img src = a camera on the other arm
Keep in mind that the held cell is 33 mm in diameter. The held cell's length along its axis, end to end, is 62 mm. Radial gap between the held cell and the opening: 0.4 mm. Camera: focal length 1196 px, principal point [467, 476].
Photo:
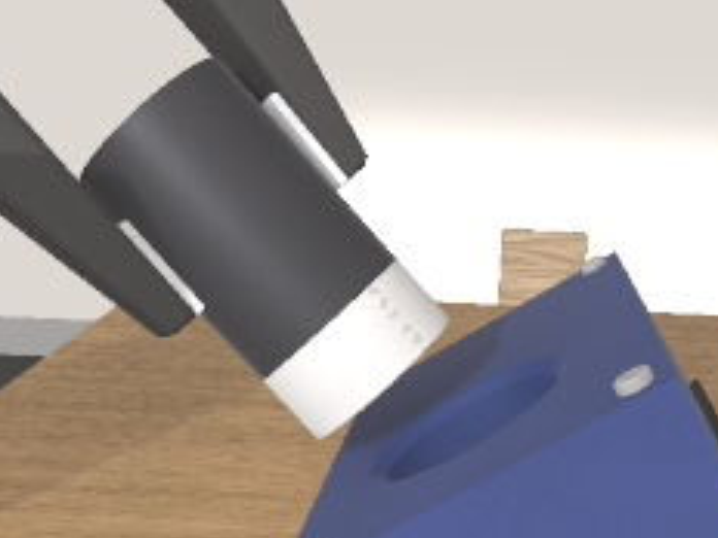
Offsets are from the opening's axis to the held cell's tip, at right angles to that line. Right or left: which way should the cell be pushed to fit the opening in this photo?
It should be pushed to the right.

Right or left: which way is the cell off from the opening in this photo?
It's off to the left.

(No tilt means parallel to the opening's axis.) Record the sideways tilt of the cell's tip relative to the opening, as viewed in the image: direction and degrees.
Right, 11°

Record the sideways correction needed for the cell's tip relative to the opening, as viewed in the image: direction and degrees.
Left, 11°

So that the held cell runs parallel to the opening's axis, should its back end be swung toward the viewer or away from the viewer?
toward

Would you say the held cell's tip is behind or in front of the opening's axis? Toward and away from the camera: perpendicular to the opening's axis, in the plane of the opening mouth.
behind

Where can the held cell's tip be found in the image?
[384, 379]

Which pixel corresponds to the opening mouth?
[466, 418]

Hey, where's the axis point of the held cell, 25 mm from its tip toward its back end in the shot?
[291, 277]

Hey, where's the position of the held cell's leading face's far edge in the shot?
[382, 371]

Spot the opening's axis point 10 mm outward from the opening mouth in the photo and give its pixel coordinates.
[435, 367]

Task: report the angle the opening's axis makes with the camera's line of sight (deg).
77°

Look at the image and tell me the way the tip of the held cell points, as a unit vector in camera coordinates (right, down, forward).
[0.66, 0.72, 0.20]

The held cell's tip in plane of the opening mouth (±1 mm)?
no

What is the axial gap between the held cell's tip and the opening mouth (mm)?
8 mm

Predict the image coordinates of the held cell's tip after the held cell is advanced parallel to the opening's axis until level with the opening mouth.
[408, 417]

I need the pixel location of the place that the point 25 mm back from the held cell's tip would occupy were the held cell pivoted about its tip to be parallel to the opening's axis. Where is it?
[311, 262]

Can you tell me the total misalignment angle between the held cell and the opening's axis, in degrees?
11°
